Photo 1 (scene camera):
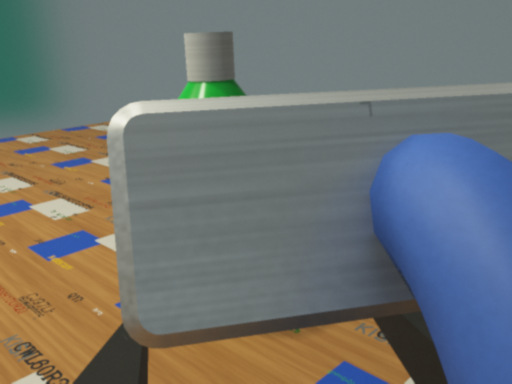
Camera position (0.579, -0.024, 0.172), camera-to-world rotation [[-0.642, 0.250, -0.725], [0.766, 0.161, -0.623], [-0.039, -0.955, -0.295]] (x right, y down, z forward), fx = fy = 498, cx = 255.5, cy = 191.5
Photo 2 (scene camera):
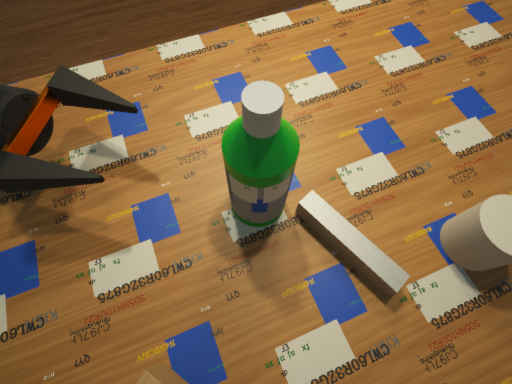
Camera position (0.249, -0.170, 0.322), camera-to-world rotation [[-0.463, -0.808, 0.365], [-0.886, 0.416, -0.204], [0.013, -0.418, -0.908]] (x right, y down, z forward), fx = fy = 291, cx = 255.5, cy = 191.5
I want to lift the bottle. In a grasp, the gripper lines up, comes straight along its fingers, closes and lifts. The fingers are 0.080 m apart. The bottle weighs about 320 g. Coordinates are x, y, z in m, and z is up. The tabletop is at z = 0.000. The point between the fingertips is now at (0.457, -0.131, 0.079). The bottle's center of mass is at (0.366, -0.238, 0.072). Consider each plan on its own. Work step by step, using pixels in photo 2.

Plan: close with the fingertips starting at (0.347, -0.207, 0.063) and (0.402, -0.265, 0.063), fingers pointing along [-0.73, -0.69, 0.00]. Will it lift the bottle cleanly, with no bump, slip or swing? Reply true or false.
Open fingertips: (239, 206) and (265, 140)
Their height above the table: 0.063 m
Way in: clear.
The fingers overlap it by 0.024 m from their tips.
Width at the pads: 0.061 m
Once gripped, the pads press on it about 15° from head-on.
Weight: about 320 g
Center of mass: (259, 172)
The pads can hold that.
Answer: true

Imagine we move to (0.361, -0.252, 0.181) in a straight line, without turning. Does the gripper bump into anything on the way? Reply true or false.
Path of the gripper's tip: (120, 141) to (286, 88)
Height above the table: 0.079 m to 0.181 m
Nothing is in the way.
Answer: false

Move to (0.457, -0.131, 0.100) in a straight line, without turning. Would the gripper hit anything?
Path of the gripper's tip: (120, 141) to (110, 128)
Height above the table: 0.079 m to 0.100 m
Nothing is in the way.
Answer: No.

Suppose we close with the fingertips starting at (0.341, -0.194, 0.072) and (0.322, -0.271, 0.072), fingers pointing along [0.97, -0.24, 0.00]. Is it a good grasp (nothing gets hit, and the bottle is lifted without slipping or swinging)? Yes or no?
Open fingertips: (228, 214) and (312, 195)
Their height above the table: 0.072 m
Way in: clear.
Between the pads: nothing. They close 0.003 m short of it.
Answer: No

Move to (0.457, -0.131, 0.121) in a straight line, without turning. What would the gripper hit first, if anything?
Path of the gripper's tip: (120, 141) to (100, 113)
Height above the table: 0.079 m to 0.121 m
Nothing is in the way.
Answer: Nothing
